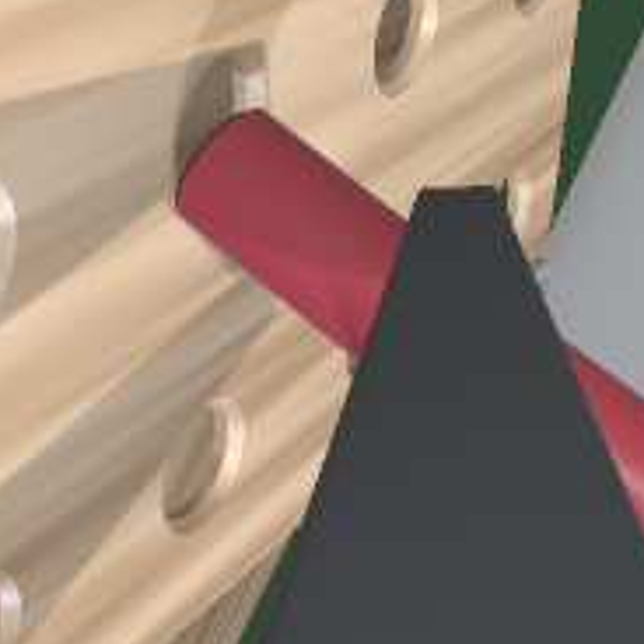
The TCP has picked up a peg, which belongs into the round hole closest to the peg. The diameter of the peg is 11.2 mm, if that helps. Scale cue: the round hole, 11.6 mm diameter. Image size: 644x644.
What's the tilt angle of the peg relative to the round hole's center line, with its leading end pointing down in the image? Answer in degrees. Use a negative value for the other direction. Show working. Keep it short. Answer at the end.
Leading end at (215, 157)
30 mm back along its center line: (504, 384)
If it were straight, that would be at (552, 259)
The difference has a component of 136.5 px down in the image
At about 13.05 px/mm, that's 136.5 / 13.05 = 10.5 mm
Its back end leans asin(10.5 / 30) = 20° that way, so its leading end points up in the image
Final answer: -20

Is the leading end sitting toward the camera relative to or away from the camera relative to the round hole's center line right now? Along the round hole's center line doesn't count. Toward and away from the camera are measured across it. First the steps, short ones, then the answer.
Leading end at (215, 157), round hole at (221, 127)
Gap along the axis ≈ 1.9 mm
Pushed straight in, it lands at (195, 151)
Its miss has a component of 18.1 px toward the camera
Scale that way ≈ 5.94 px/mm
Offset = 18.1 / 5.94 = 3.0 mm
Final answer: Toward

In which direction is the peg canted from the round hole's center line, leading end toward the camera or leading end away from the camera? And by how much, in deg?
8° toward

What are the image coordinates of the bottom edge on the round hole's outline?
(201, 193)

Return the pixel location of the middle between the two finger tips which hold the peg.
(462, 330)

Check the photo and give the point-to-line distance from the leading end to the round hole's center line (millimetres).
3.9
